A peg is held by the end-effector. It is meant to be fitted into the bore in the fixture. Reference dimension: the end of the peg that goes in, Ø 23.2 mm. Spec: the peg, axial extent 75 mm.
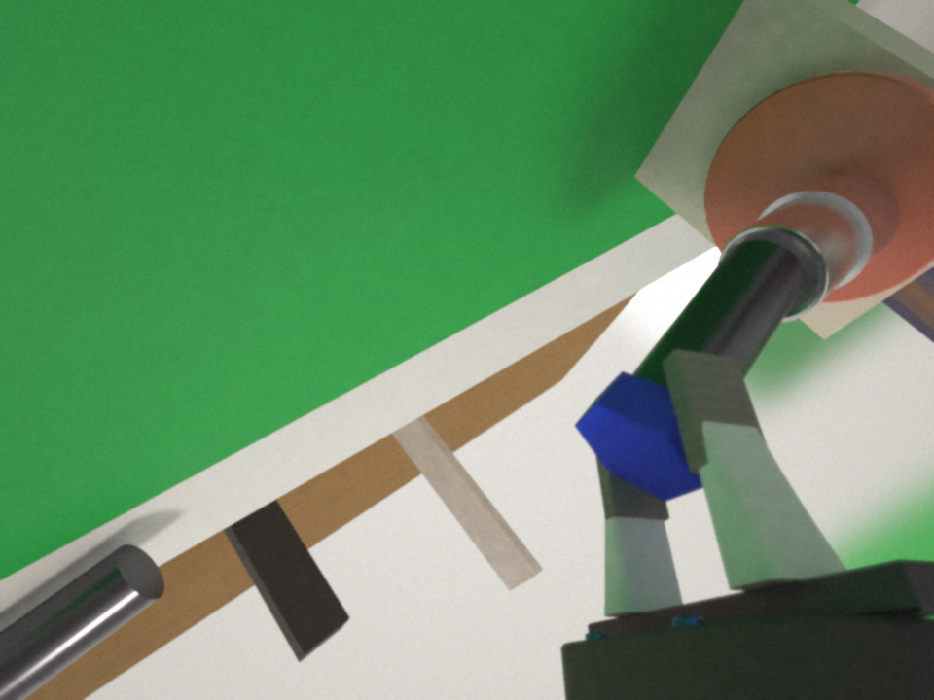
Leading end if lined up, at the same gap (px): (762, 279)
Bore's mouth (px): (767, 276)

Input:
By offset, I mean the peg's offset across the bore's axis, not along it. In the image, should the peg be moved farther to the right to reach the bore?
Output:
Yes

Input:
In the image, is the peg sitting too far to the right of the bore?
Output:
No
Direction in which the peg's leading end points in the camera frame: [0.65, -0.64, 0.41]

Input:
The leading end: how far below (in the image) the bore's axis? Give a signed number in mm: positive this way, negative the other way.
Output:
-2

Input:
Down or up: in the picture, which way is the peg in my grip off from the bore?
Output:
up
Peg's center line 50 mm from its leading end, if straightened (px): (672, 344)
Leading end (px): (761, 273)

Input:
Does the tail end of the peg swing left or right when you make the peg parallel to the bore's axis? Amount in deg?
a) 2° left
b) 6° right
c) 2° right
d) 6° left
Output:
d

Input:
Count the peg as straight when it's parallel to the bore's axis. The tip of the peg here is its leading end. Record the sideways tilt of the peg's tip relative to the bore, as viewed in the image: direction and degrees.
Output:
Left, 6°

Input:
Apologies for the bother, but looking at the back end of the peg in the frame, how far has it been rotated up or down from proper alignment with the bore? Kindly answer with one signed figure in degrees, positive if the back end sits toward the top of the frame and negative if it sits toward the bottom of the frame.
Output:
-13°

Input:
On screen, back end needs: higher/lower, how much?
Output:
Higher, 13°
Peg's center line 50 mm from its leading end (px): (682, 384)
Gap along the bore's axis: 3 mm
